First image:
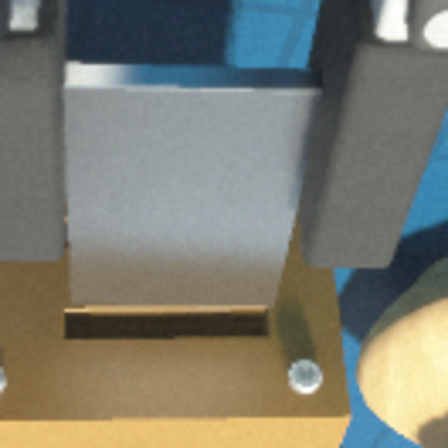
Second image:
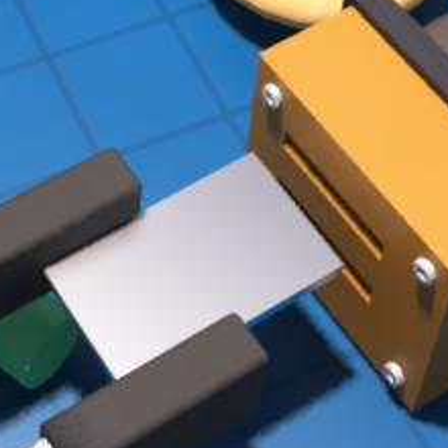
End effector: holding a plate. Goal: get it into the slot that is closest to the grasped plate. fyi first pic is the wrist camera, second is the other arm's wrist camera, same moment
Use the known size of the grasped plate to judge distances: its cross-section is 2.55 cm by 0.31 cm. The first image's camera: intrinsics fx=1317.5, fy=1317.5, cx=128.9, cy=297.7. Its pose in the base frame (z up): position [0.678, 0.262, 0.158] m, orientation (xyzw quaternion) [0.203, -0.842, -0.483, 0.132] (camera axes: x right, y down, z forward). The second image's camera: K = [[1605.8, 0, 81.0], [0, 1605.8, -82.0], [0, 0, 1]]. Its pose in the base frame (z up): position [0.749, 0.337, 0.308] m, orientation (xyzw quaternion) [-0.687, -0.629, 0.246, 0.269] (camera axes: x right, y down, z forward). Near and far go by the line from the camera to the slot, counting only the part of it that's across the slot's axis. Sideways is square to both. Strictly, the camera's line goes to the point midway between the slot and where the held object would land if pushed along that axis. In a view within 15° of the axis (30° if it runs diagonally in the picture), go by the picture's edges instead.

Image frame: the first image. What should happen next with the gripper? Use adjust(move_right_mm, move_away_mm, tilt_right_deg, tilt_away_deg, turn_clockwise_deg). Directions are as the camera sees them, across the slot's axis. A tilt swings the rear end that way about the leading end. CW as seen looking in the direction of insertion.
adjust(-0.5, 0.0, 0, 0, -2)
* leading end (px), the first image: (172, 295)
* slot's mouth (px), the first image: (166, 322)
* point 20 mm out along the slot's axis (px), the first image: (173, 240)
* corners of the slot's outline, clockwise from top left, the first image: (65, 310), (265, 308), (268, 335), (65, 337)
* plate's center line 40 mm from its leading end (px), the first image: (191, 95)
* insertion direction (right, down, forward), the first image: [-0.02, 0.50, 0.87]
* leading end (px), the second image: (296, 210)
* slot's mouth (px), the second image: (331, 194)
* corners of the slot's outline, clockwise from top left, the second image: (286, 132), (382, 245), (379, 258), (284, 146)
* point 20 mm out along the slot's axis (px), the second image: (236, 248)
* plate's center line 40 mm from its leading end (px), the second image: (96, 324)
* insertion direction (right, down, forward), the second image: [0.85, -0.39, 0.36]
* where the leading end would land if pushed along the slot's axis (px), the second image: (330, 192)
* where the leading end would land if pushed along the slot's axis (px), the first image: (169, 323)
